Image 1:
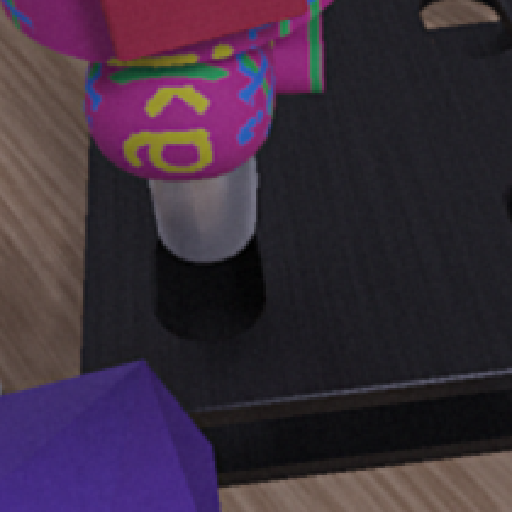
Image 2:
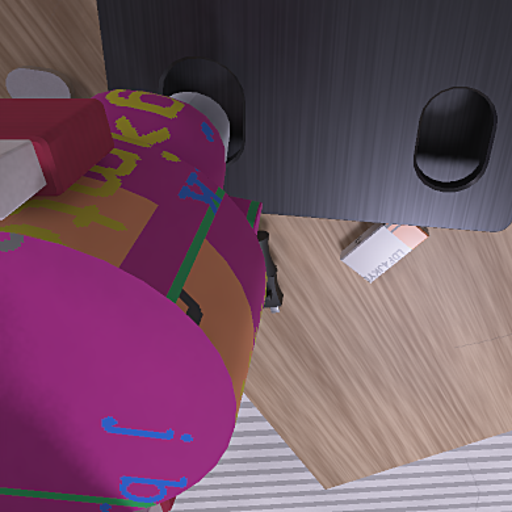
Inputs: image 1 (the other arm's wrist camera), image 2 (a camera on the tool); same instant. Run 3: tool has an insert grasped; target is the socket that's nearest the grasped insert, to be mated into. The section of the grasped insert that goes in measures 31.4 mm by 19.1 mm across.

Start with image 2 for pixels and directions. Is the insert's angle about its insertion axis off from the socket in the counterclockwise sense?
No.
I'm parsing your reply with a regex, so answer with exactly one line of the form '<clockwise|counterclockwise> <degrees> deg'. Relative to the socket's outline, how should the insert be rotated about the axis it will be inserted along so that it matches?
counterclockwise 8 deg
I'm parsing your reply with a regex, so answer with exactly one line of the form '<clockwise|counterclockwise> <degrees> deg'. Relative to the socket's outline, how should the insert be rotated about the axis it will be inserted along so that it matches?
counterclockwise 8 deg
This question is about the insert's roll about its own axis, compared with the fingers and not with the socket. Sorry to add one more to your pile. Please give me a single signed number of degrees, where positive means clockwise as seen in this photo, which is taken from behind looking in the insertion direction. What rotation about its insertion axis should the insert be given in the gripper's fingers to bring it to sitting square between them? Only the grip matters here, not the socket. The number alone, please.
-16
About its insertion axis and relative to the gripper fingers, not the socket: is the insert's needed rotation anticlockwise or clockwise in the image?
anticlockwise
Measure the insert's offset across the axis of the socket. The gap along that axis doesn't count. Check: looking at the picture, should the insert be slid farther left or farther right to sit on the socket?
Farther left
